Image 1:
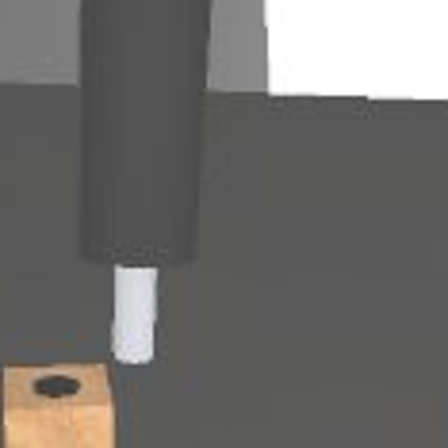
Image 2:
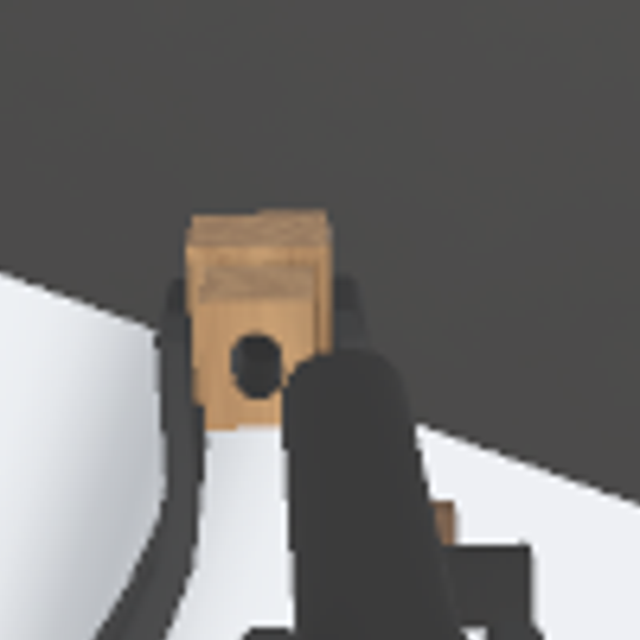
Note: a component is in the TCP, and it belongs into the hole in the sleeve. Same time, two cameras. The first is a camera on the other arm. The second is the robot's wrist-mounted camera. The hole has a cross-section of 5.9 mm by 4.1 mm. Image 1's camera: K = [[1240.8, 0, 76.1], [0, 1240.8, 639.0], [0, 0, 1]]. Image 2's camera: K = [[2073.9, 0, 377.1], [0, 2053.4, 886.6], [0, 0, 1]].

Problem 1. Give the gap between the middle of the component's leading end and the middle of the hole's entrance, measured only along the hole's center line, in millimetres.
3 mm
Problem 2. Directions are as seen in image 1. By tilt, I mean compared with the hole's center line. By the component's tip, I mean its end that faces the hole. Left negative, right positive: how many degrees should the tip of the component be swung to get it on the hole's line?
2°
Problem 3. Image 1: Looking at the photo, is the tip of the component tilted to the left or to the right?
To the left.
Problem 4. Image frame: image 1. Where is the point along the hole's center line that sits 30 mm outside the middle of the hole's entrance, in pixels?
(44, 46)
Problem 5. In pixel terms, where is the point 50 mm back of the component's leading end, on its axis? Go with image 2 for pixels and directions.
(372, 612)
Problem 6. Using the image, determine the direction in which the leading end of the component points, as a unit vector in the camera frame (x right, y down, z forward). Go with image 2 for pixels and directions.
[-0.06, -0.53, 0.84]
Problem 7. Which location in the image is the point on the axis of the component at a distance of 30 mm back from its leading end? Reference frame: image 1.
(144, 4)
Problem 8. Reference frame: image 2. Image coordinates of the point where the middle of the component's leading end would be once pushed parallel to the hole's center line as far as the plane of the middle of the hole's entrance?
(339, 370)
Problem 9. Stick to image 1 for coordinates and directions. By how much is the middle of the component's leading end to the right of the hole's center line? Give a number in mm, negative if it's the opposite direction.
7
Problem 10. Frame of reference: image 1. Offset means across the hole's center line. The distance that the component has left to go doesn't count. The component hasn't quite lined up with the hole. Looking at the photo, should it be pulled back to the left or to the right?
It should be pulled back to the left.
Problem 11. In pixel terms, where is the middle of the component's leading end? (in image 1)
(132, 354)
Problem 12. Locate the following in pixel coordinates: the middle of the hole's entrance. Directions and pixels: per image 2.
(257, 366)
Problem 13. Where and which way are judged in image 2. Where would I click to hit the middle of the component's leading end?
(339, 381)
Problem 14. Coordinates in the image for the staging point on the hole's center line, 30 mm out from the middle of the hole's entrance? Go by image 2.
(247, 494)
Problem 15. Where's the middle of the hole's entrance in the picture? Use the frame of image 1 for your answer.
(56, 386)
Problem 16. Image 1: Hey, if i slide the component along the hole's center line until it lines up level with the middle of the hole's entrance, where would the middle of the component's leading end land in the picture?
(132, 384)
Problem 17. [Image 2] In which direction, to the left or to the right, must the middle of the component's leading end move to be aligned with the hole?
Left
